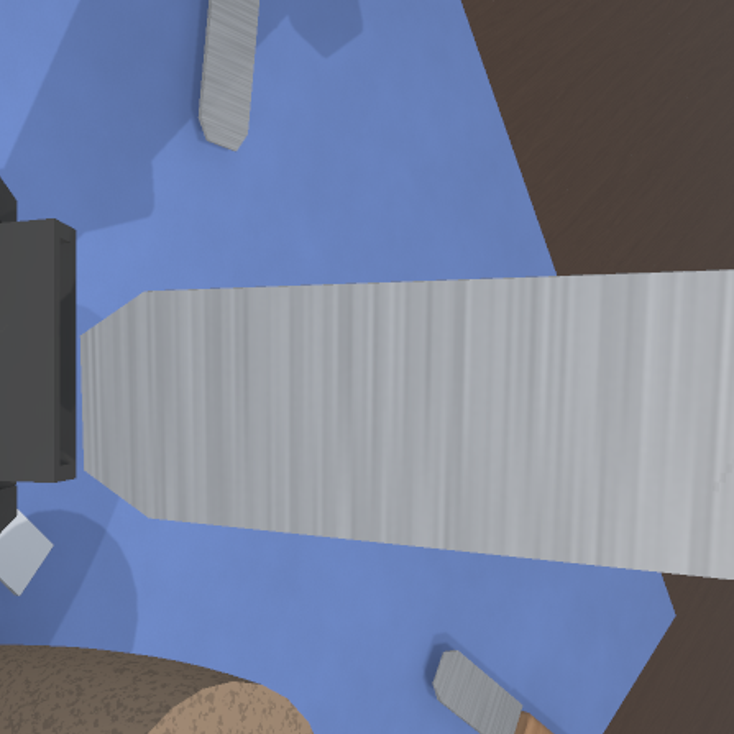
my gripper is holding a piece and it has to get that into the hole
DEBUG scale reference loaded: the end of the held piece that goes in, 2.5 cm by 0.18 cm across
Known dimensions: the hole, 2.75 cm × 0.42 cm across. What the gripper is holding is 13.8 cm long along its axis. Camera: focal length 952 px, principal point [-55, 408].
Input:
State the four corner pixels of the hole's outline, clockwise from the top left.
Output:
[59, 237], [71, 242], [71, 463], [59, 465]
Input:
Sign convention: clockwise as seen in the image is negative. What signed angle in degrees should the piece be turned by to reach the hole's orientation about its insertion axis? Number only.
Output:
-8
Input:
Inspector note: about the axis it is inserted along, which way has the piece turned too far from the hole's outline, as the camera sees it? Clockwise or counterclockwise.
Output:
counterclockwise
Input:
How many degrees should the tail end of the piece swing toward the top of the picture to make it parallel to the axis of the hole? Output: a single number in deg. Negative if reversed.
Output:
2
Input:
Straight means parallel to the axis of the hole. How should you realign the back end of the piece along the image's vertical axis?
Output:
Tilt it up
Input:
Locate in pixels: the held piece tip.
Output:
[83, 403]
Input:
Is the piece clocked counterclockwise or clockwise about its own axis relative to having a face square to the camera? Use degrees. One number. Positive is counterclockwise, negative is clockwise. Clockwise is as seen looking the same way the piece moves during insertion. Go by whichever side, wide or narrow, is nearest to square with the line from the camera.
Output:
8
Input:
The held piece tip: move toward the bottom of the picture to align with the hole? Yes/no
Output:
no
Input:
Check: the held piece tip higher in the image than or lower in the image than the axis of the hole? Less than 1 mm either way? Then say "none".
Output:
lower
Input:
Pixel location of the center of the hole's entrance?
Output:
[65, 352]
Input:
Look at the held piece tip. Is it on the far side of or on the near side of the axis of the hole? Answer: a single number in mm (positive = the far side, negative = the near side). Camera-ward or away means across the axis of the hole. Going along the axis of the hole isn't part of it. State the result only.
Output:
-6.2
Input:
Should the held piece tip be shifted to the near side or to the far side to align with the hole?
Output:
far side
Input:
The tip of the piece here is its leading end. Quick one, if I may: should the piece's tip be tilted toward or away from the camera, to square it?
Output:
Toward
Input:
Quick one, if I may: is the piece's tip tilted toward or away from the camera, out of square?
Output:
Away
